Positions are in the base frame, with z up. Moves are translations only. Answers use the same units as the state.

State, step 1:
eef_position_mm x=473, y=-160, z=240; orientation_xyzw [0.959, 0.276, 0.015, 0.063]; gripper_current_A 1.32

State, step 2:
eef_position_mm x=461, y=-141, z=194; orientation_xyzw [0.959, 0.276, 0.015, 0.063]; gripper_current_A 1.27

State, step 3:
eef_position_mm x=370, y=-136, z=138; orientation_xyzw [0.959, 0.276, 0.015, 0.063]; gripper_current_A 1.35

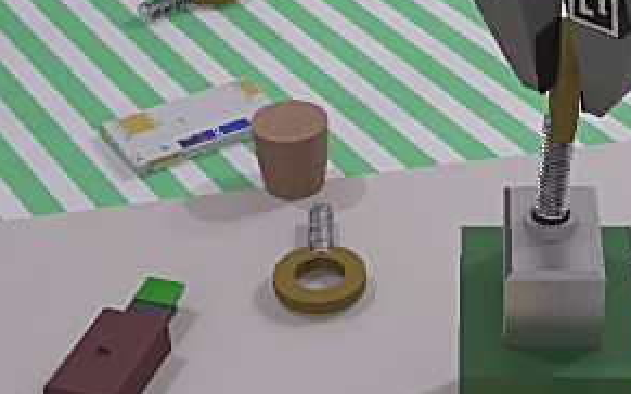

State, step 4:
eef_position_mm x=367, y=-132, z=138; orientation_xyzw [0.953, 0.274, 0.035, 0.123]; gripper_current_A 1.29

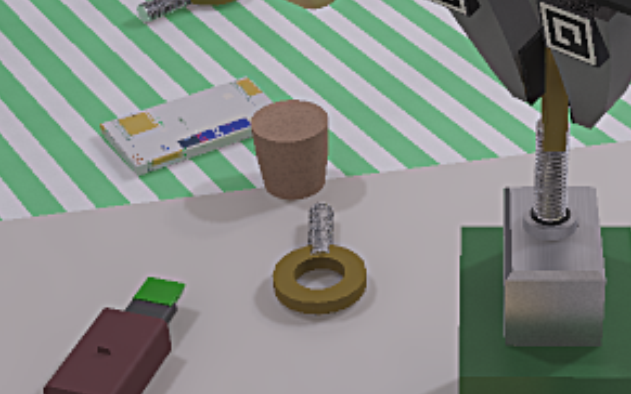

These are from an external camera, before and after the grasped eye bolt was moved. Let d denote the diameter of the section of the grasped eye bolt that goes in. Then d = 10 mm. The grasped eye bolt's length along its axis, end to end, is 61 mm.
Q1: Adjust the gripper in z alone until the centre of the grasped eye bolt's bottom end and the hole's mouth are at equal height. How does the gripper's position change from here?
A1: x=0, y=0, z=0
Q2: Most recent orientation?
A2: [0.953, 0.274, 0.035, 0.123]
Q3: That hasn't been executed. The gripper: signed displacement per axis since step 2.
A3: x=-94, y=9, z=-56
